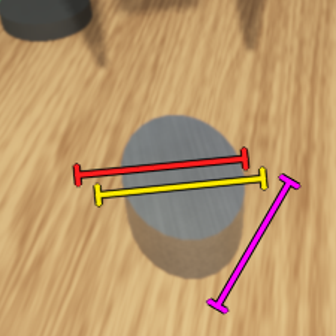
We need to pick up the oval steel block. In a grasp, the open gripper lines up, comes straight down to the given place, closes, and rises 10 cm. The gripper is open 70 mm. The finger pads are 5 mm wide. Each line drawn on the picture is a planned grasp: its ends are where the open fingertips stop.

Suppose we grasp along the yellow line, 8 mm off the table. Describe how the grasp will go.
It's held firmly, and lifts cleanly.
